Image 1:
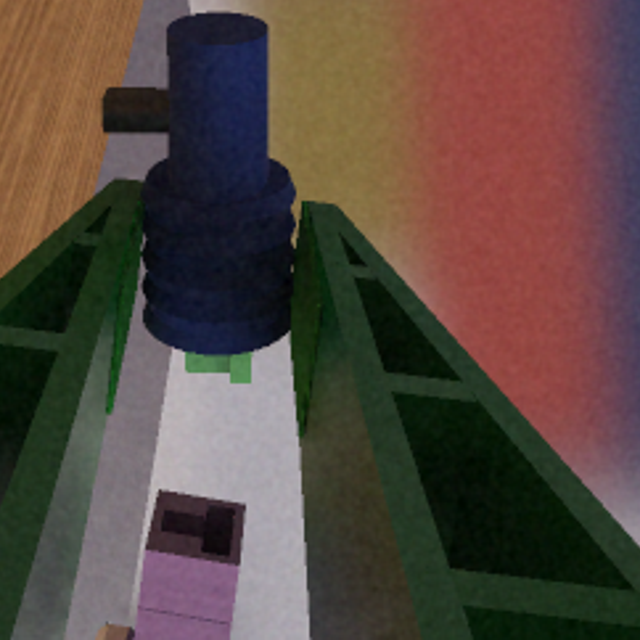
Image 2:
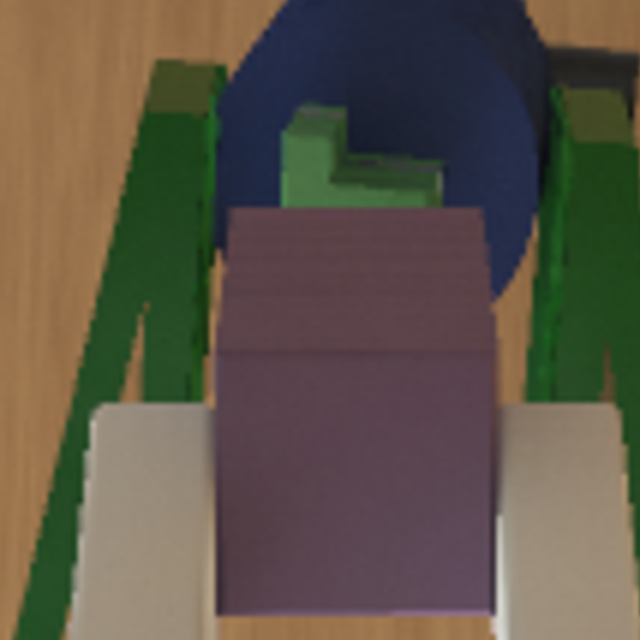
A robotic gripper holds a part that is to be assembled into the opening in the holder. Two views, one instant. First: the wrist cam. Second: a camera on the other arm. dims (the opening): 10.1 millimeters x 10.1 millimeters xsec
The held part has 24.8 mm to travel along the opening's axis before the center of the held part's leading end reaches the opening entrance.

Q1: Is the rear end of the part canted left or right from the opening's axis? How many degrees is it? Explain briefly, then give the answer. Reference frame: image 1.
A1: Leading end at (218,366)
30 mm back along its center line: (218,155)
If it were straight, that would be at (245,158)
The difference has a component of 27.6 px left
At about 7.67 px/mm, that's 27.6 / 7.67 = 3.6 mm
Its rear end leans asin(3.6 / 30) = 7° that way, so its leading end points right
Answer: 7° left
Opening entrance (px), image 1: (197,526)
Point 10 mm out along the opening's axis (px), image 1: (205,462)
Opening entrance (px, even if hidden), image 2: (356,326)
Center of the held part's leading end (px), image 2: (354,213)
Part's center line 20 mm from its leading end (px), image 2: (392,135)
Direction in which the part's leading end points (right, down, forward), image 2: [-0.10, 0.22, -0.97]
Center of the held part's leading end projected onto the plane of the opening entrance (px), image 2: (354,330)
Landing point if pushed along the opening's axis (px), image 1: (197,527)
